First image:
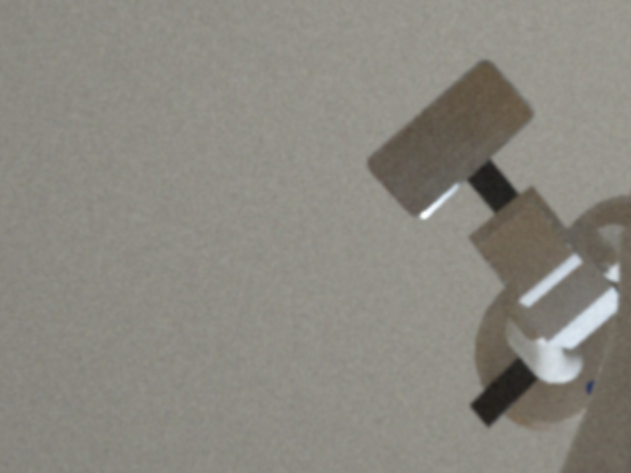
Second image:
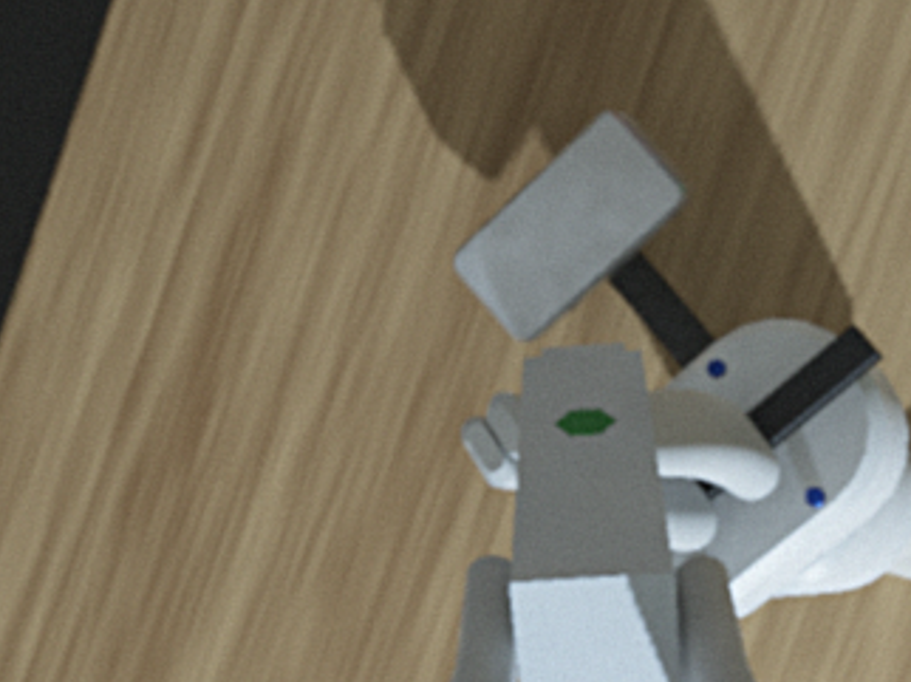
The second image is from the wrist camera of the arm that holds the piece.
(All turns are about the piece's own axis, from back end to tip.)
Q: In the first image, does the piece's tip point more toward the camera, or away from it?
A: toward

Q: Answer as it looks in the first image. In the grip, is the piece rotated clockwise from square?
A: yes

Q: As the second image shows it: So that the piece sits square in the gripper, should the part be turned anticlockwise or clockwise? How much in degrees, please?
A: 4 degrees clockwise
